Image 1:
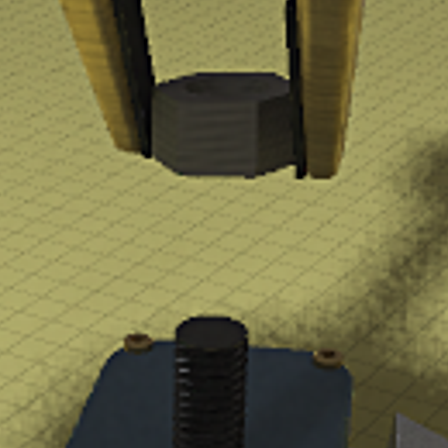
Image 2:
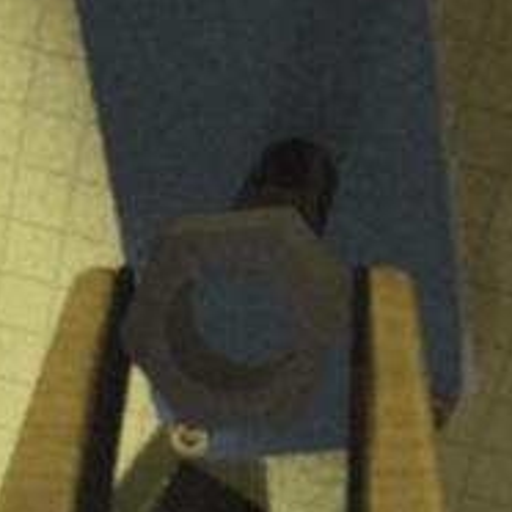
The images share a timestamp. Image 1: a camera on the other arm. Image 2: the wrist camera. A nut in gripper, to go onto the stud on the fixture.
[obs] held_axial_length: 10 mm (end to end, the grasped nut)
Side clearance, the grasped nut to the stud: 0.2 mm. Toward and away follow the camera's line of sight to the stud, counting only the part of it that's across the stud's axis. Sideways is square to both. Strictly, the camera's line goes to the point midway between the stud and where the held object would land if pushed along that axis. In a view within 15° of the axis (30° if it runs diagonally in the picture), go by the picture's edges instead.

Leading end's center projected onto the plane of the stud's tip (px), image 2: [282, 230]
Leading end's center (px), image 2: [251, 304]
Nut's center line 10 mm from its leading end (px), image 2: [231, 330]

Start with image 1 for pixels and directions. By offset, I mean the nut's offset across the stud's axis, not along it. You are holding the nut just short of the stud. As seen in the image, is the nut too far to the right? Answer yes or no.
Yes

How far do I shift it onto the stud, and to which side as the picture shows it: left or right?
1.5 mm to the left
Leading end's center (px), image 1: [226, 160]

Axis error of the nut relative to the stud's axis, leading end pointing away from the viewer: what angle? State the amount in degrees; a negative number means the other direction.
-6.2

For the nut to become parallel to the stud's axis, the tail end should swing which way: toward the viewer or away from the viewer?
Toward
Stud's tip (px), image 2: [270, 236]
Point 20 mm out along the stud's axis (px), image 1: [214, 204]
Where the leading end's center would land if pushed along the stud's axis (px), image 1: [221, 329]
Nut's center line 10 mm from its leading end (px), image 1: [227, 87]
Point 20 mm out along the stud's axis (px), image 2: [247, 290]
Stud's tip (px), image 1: [211, 330]

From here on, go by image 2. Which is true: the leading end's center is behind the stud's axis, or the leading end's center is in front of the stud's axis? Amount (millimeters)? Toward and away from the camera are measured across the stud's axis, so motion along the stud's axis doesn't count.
1.2 mm in front

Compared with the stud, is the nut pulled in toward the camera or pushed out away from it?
Pulled in

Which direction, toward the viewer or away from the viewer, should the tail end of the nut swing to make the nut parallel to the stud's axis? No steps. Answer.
Away

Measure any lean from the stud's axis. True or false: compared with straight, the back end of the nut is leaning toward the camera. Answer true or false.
true
